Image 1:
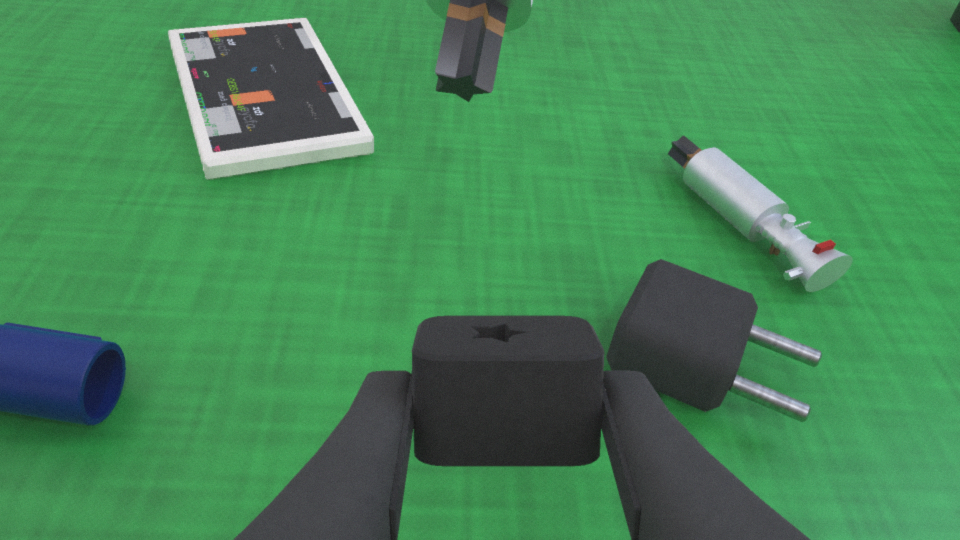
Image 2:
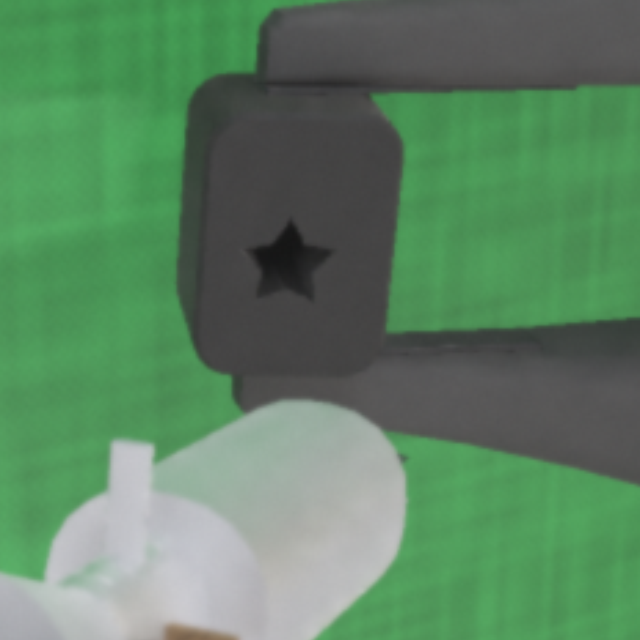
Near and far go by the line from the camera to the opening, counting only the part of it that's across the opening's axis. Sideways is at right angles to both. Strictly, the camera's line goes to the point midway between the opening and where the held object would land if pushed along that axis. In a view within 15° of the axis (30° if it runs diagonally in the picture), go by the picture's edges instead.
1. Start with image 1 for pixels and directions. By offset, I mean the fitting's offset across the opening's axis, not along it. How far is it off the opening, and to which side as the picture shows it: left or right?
5.0 mm to the left
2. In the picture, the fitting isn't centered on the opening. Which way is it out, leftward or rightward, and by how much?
Leftward, 5.0 mm
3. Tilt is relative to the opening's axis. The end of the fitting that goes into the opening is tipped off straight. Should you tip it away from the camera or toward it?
away
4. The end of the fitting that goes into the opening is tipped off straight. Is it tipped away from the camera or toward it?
toward
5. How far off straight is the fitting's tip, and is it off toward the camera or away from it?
28°, toward the camera
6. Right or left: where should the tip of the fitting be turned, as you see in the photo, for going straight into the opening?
right
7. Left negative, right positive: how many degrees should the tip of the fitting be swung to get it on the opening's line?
10°
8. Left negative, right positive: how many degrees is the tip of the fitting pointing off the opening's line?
-10°
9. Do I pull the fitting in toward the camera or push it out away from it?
Push it out away from the camera, 0.8 mm.
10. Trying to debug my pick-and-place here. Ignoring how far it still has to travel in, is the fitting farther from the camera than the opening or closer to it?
Closer
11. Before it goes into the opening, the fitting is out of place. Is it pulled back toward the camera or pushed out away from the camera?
Pulled back
